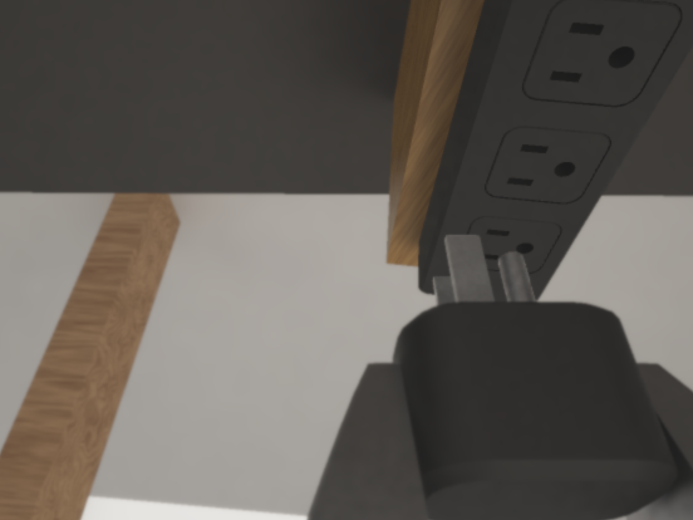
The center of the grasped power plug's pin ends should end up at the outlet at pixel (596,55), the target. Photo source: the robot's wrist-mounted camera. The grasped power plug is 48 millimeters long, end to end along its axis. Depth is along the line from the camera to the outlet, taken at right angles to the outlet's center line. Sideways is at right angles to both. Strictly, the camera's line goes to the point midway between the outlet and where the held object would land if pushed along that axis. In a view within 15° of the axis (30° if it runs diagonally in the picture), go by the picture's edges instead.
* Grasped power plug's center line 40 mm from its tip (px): (524, 454)
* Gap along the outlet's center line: 60.8 mm
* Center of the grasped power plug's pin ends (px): (480, 257)
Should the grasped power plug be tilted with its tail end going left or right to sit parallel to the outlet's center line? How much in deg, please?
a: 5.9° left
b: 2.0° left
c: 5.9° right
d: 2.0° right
a
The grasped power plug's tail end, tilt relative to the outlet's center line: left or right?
Right
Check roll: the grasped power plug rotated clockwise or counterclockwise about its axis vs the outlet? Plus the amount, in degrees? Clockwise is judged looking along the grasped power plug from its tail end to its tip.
Counterclockwise, 1.3°
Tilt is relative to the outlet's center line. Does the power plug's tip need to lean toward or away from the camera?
It needs to lean away from the camera.
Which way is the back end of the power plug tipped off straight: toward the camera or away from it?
The back end is tipped away from the camera.
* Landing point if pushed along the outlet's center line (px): (466, 78)
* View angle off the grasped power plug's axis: 52.6°
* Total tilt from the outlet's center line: 6.6°
